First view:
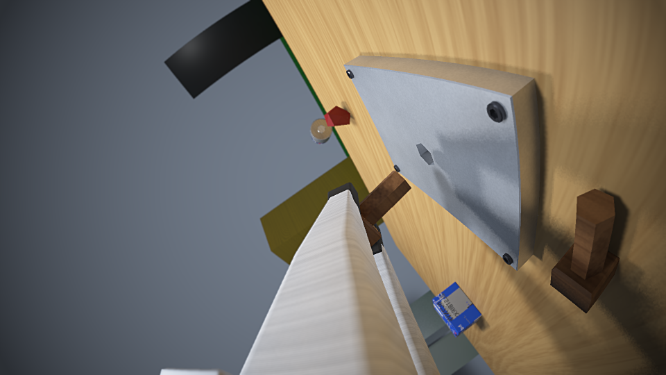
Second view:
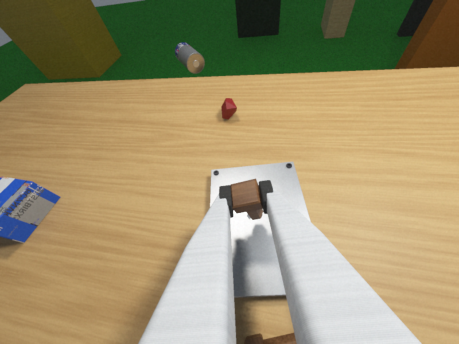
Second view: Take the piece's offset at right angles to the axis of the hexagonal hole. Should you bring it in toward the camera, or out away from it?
Out away from it
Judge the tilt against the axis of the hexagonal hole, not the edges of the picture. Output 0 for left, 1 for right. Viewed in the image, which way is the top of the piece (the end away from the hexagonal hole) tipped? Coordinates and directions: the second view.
0
